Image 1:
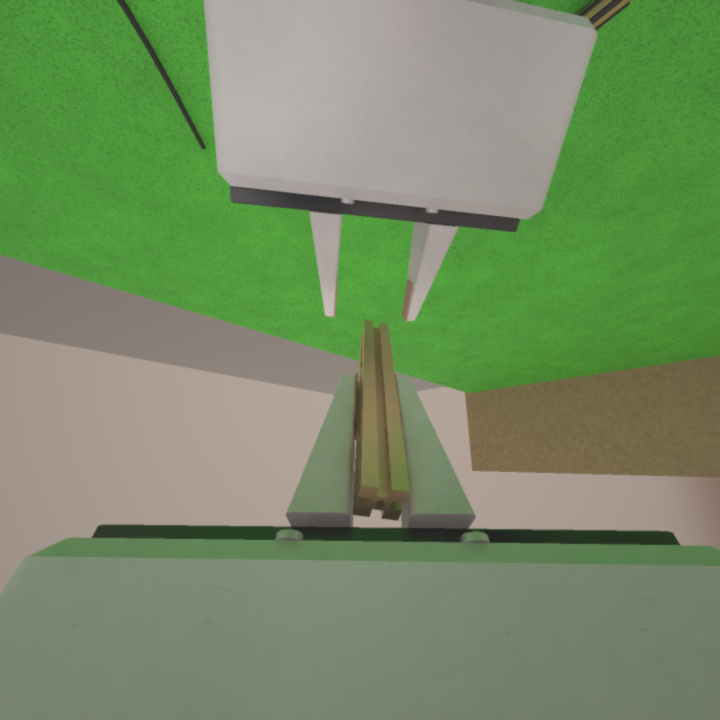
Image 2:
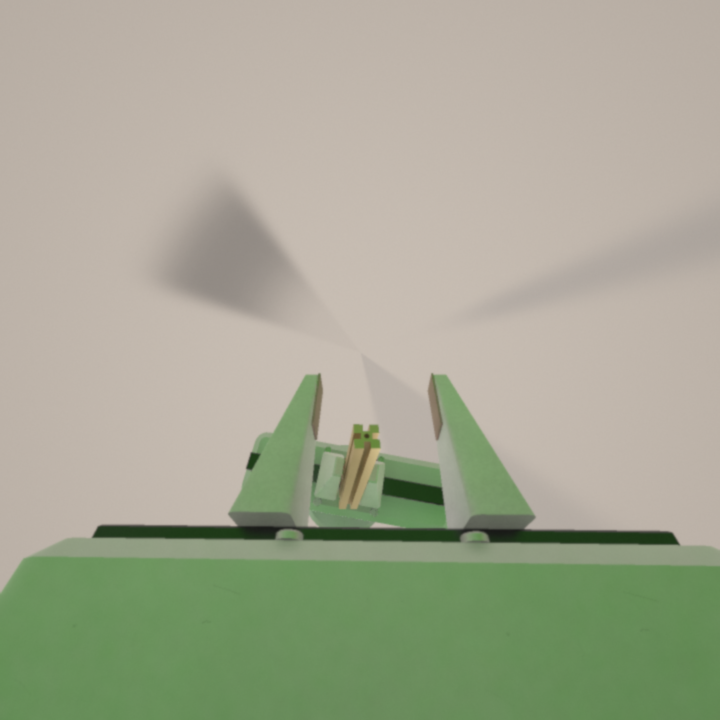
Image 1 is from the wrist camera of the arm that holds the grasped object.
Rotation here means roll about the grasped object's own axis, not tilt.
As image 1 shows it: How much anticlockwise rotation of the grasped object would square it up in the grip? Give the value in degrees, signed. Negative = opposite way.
11.0

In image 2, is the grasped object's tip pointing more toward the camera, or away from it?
Toward

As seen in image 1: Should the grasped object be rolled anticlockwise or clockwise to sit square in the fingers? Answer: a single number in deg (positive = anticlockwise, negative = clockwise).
11.0
